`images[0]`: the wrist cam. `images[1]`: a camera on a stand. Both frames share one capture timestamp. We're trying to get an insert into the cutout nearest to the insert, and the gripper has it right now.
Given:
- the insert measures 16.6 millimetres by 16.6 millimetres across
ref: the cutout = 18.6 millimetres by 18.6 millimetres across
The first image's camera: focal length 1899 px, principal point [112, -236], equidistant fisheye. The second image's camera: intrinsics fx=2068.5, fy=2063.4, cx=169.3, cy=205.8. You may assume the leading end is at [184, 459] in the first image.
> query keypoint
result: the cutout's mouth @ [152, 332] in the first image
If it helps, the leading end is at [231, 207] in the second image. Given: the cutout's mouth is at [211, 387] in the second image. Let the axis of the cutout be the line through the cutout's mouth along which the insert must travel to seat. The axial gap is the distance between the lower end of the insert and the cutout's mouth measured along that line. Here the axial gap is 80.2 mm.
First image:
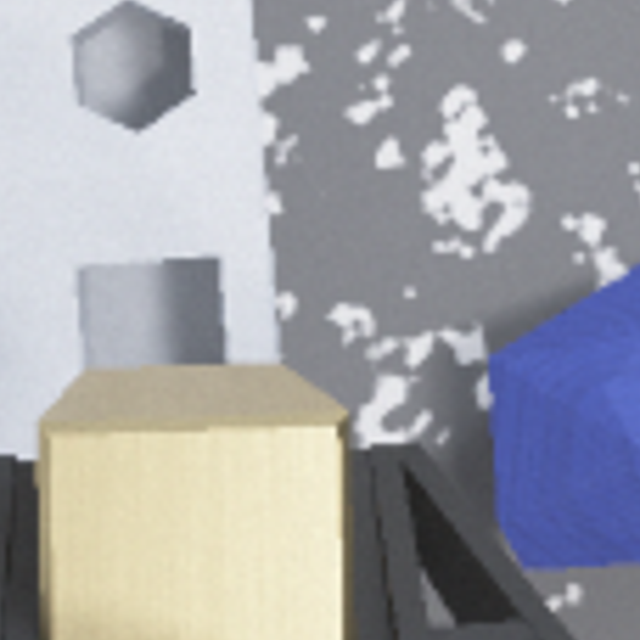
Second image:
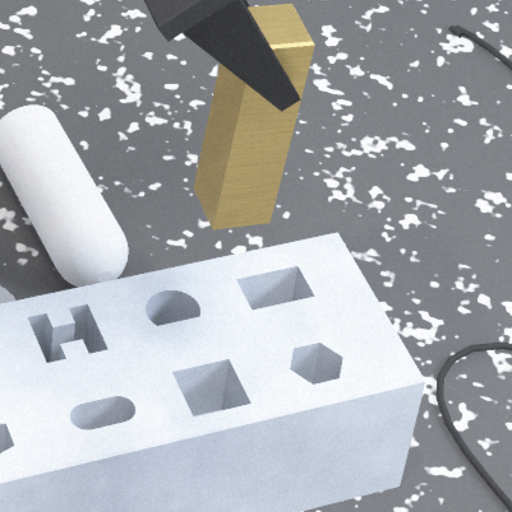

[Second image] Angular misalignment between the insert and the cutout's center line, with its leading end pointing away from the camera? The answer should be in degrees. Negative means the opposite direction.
-1

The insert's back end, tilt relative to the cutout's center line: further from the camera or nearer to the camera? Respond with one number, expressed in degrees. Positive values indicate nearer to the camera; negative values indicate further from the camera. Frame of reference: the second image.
-1

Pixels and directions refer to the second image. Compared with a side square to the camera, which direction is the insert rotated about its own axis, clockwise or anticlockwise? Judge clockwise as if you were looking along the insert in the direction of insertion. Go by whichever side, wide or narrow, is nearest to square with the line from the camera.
anticlockwise

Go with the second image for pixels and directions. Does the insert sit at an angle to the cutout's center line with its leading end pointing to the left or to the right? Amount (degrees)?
4 degrees left

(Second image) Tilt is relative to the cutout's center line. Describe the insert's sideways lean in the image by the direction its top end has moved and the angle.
Right, 4°

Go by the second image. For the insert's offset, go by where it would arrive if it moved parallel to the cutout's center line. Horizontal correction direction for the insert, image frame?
right

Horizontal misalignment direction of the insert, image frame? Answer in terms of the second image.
left

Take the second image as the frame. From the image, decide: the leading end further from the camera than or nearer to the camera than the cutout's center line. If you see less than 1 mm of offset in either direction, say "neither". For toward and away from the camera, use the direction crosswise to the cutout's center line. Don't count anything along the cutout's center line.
nearer

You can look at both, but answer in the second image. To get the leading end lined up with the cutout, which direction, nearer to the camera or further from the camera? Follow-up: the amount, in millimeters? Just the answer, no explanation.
5 mm further
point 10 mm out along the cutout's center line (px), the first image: [151, 340]
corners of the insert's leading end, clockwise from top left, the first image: [93, 375], [270, 369], [275, 542], [97, 547]
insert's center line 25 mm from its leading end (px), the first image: [188, 491]
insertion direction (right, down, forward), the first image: [0.04, 0.20, 0.98]
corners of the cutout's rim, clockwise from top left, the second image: [171, 371], [228, 358], [251, 403], [193, 417]
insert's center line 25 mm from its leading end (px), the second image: [246, 139]
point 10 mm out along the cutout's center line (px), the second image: [214, 365]
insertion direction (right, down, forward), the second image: [-0.08, 0.72, 0.69]
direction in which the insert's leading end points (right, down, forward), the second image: [-0.15, 0.72, 0.68]
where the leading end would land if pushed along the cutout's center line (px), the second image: [204, 399]
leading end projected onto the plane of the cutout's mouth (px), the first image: [184, 357]

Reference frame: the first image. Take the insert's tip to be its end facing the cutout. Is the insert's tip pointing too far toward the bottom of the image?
Yes
